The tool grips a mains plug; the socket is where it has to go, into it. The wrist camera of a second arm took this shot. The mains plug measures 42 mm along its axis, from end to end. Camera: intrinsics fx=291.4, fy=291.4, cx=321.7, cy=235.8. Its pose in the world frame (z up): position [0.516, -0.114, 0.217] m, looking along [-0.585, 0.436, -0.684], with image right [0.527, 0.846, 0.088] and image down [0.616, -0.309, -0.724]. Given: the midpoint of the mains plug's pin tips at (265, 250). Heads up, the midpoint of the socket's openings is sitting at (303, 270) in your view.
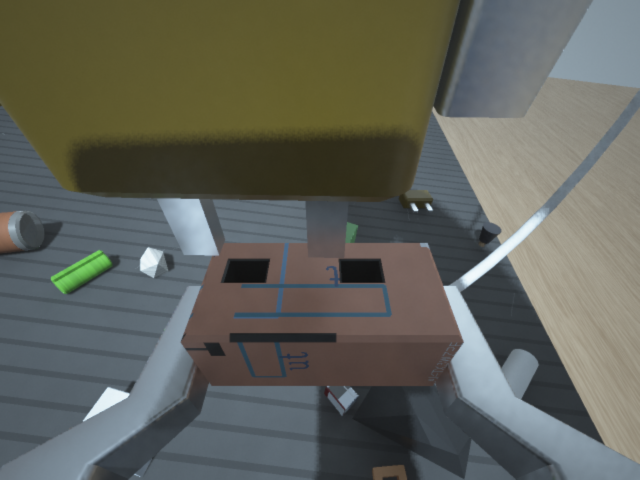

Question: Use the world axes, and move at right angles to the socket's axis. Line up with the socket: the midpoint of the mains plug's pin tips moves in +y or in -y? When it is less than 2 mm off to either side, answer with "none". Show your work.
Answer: Move right ≈ 6.5 mm, along [0.36, 0.93, 0.09]
Move away from the camera ≈ -2.0 mm, along [-0.93, 0.36, -0.01]
y: 6.5 × 0.93 + -2.0 × 0.36 = 5.3 mm
=> +y

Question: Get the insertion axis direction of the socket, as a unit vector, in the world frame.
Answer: [0.04, 0.08, -1.00]

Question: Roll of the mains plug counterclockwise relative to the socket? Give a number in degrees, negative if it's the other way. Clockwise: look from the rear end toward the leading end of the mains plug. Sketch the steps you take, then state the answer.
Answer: Across its leading end, its midline runs from (188, 248) to (343, 251)
Matched to the socket, that would run from (188, 250) to (343, 250)
So it's rolled about 2° clockwise
=> -2

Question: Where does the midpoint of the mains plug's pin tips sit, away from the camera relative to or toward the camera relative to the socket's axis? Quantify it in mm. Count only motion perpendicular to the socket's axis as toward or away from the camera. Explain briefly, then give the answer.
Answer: Leading end at (265, 250), socket at (303, 270)
Gap along the axis ≈ 4.8 mm
Pushed straight in, it lands at (269, 267)
Its miss has a component of 7.8 px away from the camera
Scale that way ≈ 3.98 px/mm
Offset = 7.8 / 3.98 = 2.0 mm
=> 2.0 mm away

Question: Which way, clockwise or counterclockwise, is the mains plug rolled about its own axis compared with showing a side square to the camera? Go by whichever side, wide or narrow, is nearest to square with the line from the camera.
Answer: clockwise

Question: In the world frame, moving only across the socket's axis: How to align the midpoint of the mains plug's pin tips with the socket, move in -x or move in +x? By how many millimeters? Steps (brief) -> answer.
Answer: Move right ≈ 6.5 mm, along [0.36, 0.93, 0.09]
Move away from the camera ≈ -2.0 mm, along [-0.93, 0.36, -0.01]
x: 6.5 × 0.36 + -2.0 × -0.93 = 4.2 mm
=> 4.2 mm +x

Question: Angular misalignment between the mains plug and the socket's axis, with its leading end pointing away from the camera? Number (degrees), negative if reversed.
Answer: 0

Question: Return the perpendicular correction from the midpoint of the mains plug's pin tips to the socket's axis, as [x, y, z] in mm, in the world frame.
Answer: [4.1, 5.3, 0.6]
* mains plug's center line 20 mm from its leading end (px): (245, 147)
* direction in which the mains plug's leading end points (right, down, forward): [0.00, 0.72, 0.69]
